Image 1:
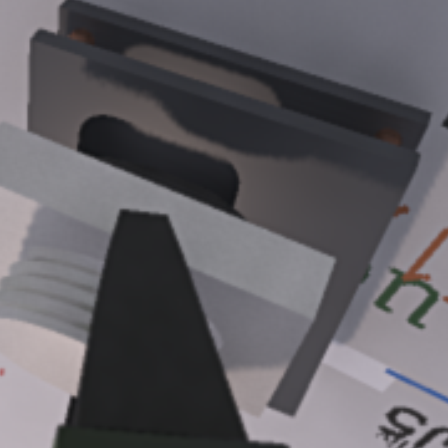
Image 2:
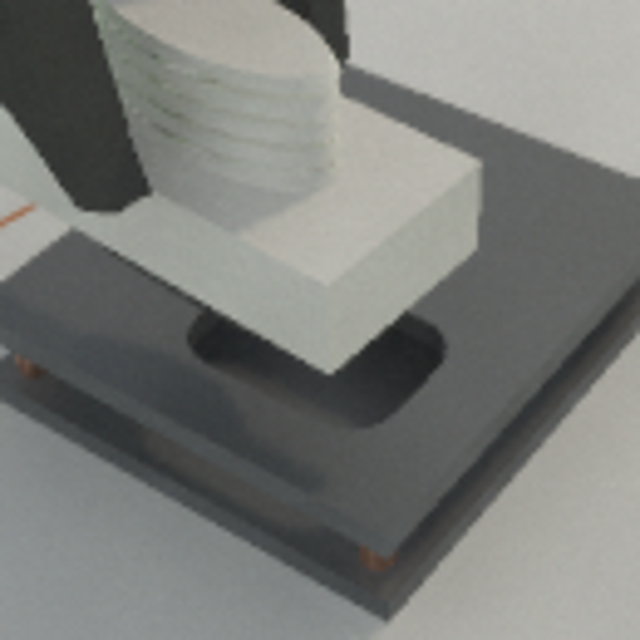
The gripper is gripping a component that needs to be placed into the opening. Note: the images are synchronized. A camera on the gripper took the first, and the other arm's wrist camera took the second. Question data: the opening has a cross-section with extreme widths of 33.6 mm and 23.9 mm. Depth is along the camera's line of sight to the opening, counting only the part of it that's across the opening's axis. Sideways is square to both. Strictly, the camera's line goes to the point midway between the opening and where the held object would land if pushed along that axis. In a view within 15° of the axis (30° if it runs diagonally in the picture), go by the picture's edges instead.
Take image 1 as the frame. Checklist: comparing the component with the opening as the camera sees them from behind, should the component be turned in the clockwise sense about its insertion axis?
No
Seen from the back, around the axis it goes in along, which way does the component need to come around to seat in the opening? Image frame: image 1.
Counterclockwise
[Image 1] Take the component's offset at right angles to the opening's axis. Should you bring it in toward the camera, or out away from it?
Out away from it
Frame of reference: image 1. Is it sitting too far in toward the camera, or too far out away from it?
Too far in toward the camera
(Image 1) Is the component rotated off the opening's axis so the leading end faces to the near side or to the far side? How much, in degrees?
1 degree to the near side
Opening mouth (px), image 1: (153, 180)
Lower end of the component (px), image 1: (175, 200)
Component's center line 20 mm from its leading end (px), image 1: (133, 273)
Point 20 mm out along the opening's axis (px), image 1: (115, 245)
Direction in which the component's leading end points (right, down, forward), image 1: [0.39, -0.69, 0.61]
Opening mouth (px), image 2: (316, 341)
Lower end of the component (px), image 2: (232, 288)
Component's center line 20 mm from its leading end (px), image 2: (223, 168)
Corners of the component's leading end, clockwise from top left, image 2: (158, 284), (216, 241), (306, 291), (249, 337)
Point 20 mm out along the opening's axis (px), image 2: (309, 229)
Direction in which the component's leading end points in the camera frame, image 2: [-0.01, 0.76, 0.65]
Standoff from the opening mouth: 11.7 mm
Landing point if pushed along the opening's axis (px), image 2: (239, 351)
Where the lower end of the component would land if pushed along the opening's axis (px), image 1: (195, 163)
